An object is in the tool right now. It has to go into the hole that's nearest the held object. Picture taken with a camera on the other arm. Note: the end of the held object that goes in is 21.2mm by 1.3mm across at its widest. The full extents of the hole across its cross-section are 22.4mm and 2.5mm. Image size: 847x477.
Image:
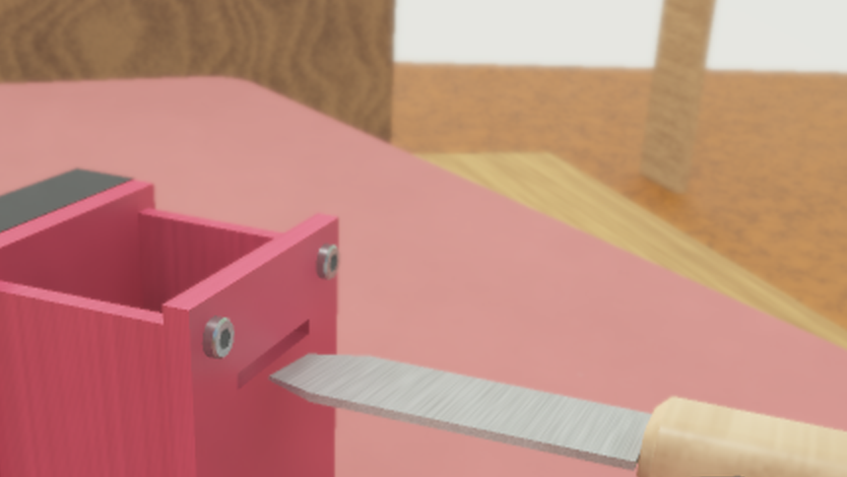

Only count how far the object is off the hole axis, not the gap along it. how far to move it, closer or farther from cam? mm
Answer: closer, 1 mm

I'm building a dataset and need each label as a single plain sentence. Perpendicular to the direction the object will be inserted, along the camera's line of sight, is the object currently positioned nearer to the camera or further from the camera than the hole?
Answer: It is positioned further from the camera.

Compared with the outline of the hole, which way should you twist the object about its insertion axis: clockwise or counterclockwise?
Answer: Twist it counterclockwise.

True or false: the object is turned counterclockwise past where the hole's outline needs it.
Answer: False

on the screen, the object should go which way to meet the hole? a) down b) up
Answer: b

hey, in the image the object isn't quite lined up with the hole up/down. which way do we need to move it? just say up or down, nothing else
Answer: up
